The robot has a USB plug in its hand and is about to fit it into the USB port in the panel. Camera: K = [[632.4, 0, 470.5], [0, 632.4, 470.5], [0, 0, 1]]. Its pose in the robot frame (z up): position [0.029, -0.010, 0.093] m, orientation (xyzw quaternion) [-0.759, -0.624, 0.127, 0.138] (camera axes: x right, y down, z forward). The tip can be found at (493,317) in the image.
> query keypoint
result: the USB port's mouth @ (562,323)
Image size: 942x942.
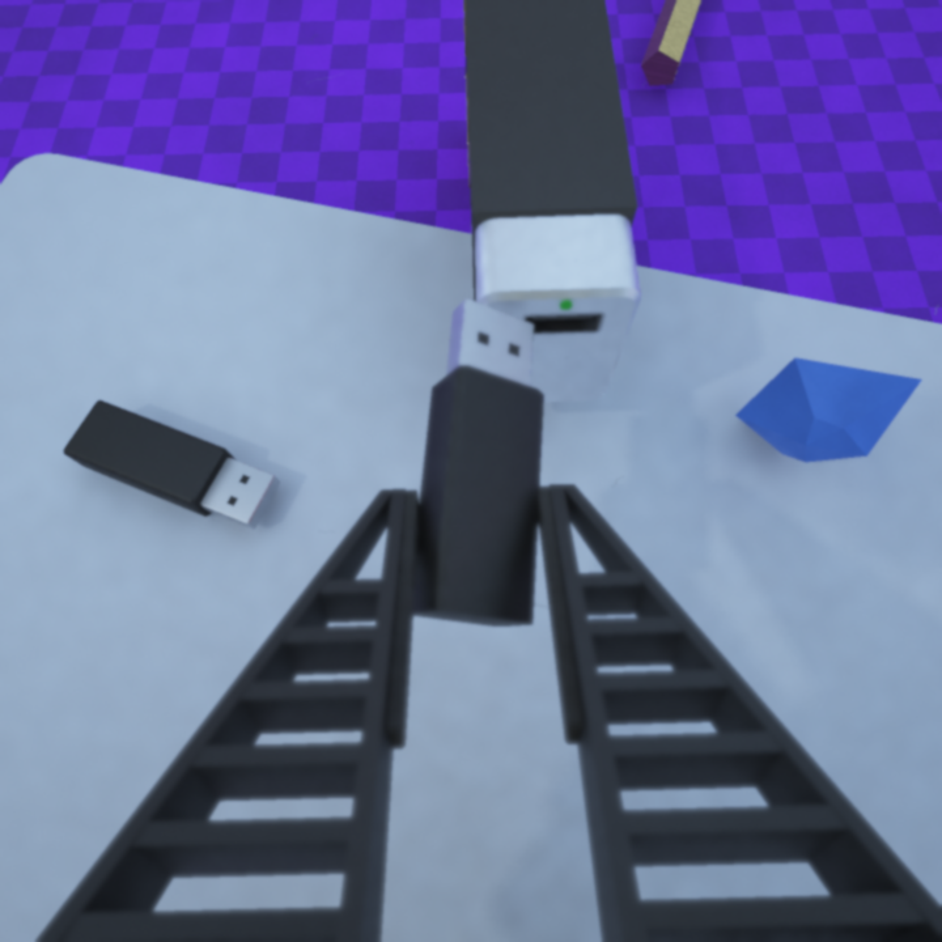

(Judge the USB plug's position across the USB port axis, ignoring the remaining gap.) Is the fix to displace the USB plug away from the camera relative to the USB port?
Yes
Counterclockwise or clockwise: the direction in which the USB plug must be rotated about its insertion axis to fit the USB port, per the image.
counterclockwise
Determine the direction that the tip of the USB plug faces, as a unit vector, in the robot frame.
[-0.96, 0.27, 0.05]
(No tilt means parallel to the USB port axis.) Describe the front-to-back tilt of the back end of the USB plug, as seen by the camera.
Leaning away from the camera
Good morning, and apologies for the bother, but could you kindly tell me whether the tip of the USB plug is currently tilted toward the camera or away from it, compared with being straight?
Toward
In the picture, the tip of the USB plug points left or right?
right
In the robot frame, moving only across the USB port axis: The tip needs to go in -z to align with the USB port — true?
Yes
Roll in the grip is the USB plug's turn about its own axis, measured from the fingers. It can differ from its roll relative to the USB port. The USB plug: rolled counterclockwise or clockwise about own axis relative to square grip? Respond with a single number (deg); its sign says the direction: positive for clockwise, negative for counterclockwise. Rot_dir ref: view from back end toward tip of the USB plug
+30
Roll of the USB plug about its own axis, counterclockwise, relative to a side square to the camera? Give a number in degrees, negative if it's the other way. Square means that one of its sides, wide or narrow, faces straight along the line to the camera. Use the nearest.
-29
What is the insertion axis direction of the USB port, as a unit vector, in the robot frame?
[-0.99, 0.17, 0.00]
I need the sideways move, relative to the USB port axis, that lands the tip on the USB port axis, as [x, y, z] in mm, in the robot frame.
[1.9, 11.2, -6.2]
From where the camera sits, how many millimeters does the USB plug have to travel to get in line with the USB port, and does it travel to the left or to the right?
10.6 mm, to the right
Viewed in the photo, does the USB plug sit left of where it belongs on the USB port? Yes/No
Yes
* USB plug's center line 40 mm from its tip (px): (472,580)
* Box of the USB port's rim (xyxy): [523, 313, 602, 333]
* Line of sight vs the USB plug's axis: 58 degrees
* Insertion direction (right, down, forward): [-0.02, -0.93, 0.37]
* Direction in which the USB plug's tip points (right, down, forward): [0.08, -0.94, 0.32]
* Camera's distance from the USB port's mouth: 10.7 cm
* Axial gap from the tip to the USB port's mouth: 0.0027 m
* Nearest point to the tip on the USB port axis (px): (563,337)
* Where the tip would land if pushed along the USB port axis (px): (492,302)
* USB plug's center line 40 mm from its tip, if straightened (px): (505,578)
